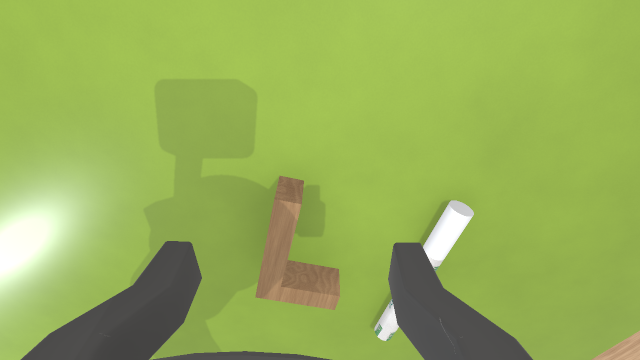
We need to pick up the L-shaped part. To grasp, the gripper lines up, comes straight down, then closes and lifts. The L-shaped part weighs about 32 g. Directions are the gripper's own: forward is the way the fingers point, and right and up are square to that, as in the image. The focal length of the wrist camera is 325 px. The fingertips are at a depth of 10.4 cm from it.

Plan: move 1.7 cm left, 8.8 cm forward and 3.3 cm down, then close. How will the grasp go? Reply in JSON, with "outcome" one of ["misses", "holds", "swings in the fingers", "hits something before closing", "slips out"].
{"outcome": "holds"}

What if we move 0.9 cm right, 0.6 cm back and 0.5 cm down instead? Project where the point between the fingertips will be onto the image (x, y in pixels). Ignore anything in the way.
(320, 289)

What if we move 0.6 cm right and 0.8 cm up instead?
(311, 242)

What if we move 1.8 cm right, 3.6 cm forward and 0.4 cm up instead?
(345, 187)

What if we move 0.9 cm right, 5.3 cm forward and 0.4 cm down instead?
(323, 182)

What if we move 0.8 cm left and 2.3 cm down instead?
(275, 306)

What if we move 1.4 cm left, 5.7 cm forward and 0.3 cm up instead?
(273, 165)

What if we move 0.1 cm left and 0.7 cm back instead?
(286, 279)
